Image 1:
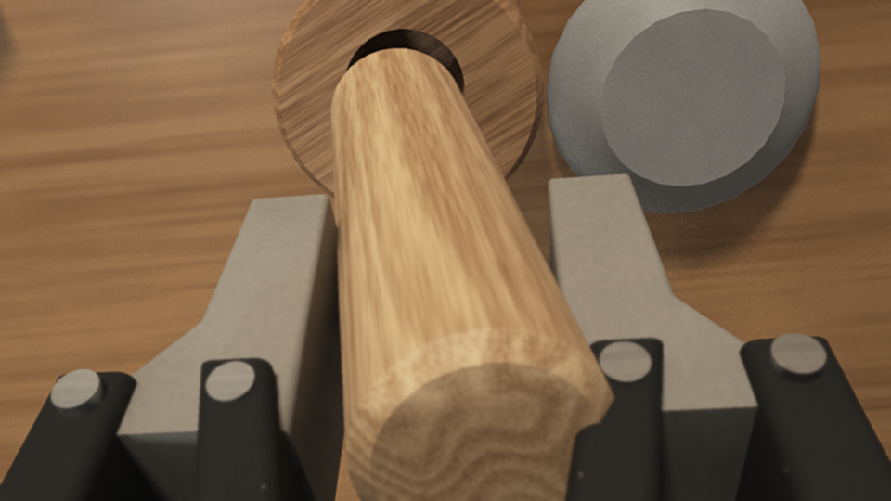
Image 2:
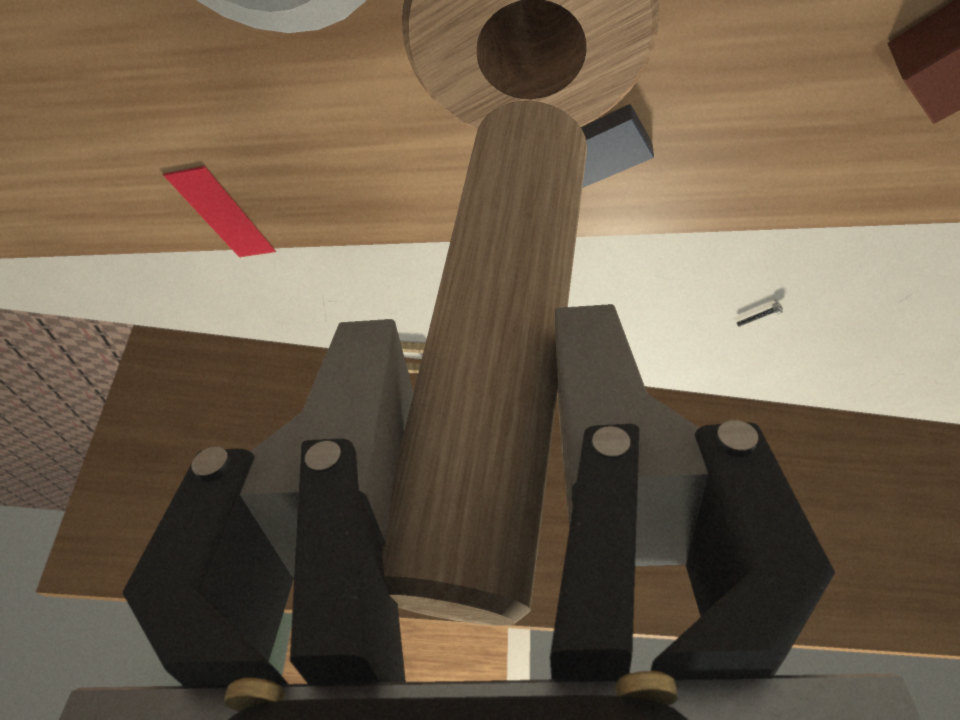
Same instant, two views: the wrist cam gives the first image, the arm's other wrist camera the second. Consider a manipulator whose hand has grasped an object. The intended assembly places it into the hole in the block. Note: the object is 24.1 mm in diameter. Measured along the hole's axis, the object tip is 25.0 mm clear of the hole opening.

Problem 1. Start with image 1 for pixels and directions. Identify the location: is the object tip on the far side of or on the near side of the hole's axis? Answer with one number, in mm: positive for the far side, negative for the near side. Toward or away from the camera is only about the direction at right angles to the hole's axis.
-3.4
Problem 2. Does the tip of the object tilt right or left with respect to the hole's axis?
Left
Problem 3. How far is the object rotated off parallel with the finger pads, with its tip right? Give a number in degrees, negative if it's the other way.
-10
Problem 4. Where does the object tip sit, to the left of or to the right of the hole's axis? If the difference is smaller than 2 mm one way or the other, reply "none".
none
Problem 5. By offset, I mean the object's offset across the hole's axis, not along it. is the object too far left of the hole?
yes
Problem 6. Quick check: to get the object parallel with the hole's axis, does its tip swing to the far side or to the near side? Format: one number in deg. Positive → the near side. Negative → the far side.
+2
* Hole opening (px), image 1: [404, 89]
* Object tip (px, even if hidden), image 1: [396, 111]
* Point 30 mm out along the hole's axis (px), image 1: [398, 138]
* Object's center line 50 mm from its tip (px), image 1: [427, 227]
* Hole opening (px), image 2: [531, 52]
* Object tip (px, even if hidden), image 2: [531, 141]
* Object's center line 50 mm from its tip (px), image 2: [496, 337]
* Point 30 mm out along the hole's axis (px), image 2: [530, 144]
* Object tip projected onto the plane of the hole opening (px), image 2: [532, 66]
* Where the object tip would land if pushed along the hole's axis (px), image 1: [401, 72]
